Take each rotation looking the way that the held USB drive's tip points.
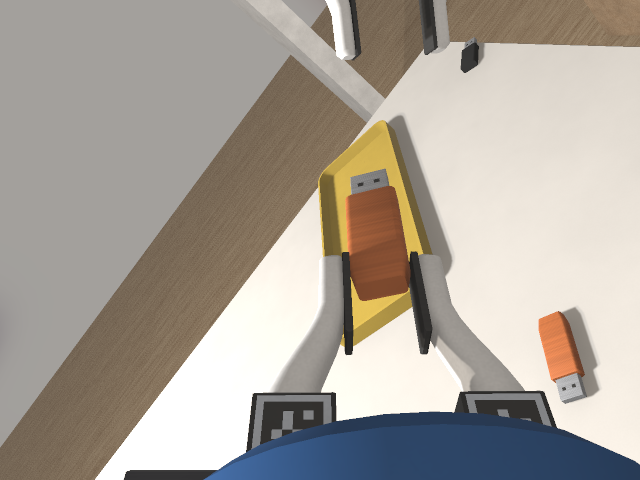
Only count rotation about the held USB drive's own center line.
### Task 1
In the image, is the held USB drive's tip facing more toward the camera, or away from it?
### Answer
away
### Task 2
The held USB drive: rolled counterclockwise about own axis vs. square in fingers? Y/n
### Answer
yes
